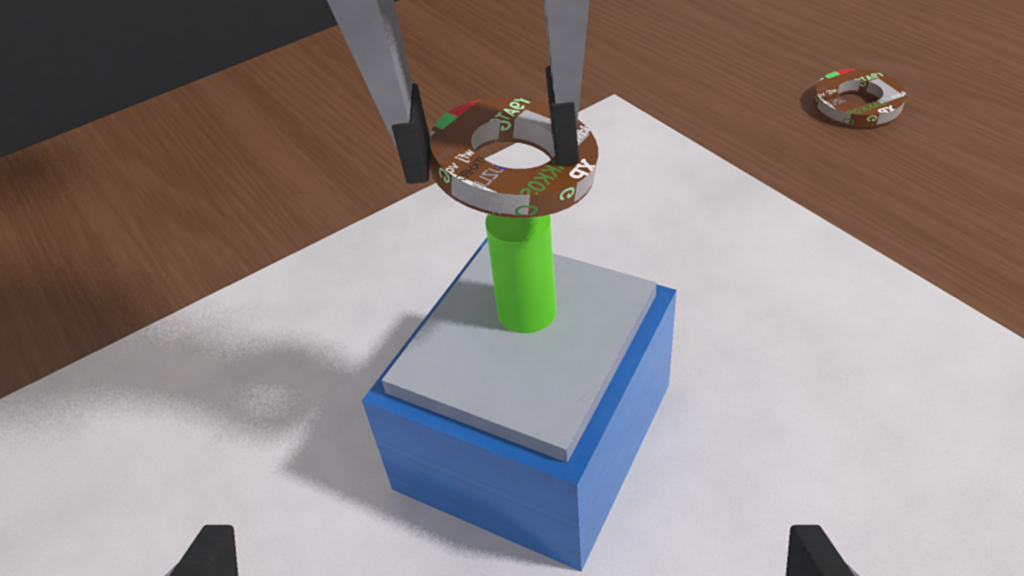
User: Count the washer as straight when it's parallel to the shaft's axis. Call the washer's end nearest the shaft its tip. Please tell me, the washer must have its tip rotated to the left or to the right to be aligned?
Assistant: To the right.
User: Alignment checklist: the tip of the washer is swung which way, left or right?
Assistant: left
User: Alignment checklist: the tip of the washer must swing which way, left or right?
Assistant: right
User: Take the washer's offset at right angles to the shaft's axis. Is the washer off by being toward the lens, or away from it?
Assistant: Toward the lens, 5.9 mm.
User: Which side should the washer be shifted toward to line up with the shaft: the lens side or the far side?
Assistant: the far side
